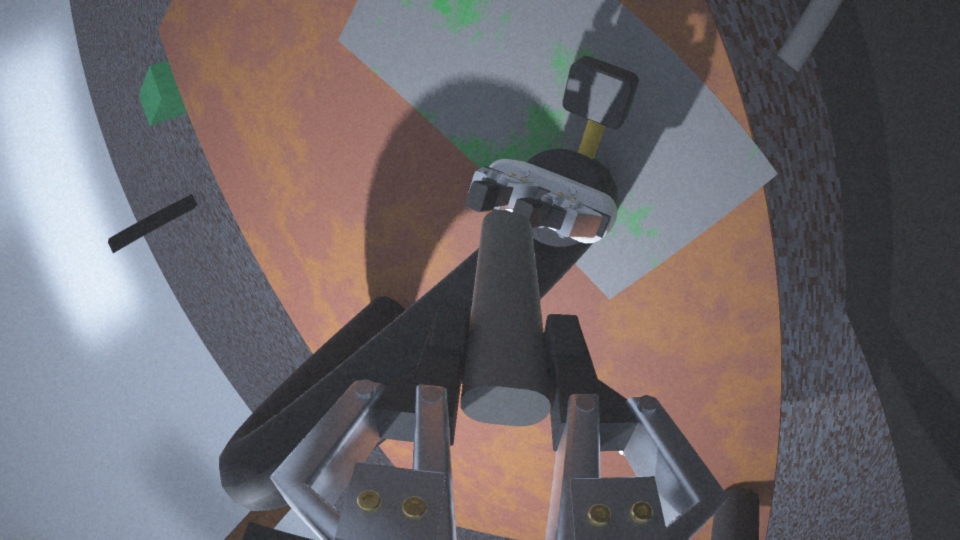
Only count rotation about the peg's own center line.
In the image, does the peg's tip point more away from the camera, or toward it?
Away

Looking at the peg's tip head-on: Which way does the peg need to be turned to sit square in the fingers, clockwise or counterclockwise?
Clockwise
